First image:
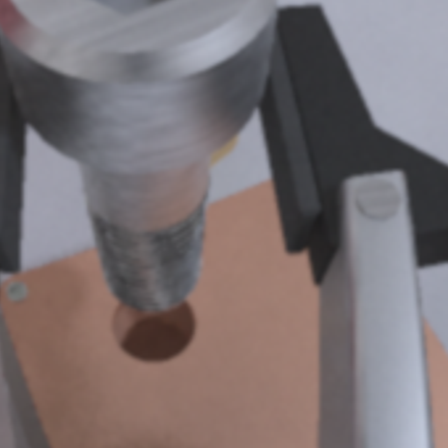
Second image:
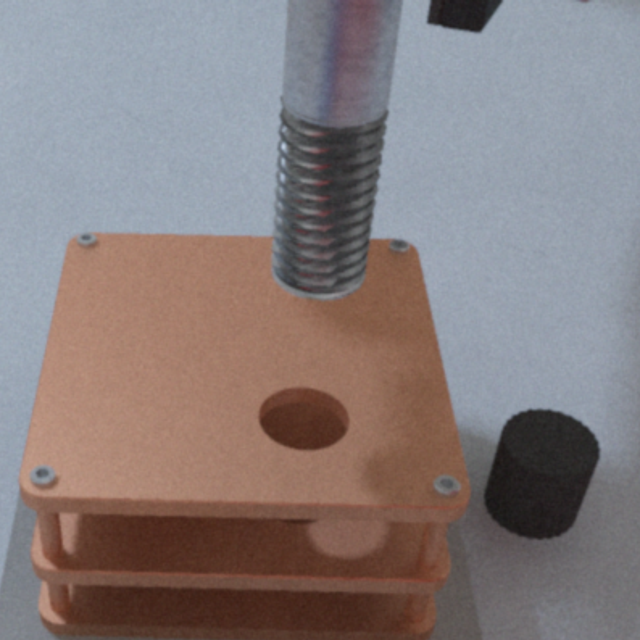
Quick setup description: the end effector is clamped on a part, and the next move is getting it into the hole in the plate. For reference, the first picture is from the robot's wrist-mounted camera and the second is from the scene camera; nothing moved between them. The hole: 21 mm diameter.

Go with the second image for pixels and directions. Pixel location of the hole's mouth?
(303, 418)
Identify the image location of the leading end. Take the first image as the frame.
(151, 268)
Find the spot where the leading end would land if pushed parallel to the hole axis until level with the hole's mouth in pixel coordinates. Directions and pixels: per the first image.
(156, 328)
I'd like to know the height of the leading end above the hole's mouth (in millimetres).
40
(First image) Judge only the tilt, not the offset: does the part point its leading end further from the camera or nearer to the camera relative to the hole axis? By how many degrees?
0.7° further
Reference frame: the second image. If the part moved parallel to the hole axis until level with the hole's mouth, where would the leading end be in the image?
(303, 414)
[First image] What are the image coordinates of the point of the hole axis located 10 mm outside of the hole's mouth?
(152, 311)
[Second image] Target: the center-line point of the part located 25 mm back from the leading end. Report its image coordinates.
(328, 166)
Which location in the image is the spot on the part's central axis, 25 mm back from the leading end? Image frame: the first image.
(148, 214)
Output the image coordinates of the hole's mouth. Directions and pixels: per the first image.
(153, 323)
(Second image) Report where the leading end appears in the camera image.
(317, 274)
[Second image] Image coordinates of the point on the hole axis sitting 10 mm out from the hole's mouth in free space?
(307, 385)
